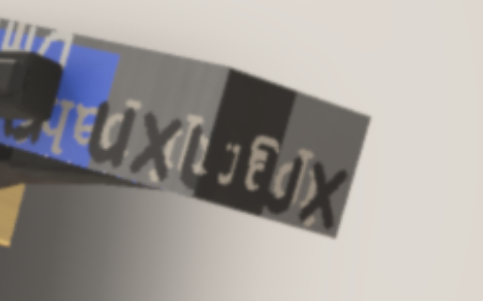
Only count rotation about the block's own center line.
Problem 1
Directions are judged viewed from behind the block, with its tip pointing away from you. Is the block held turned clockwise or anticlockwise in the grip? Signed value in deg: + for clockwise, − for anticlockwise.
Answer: 5
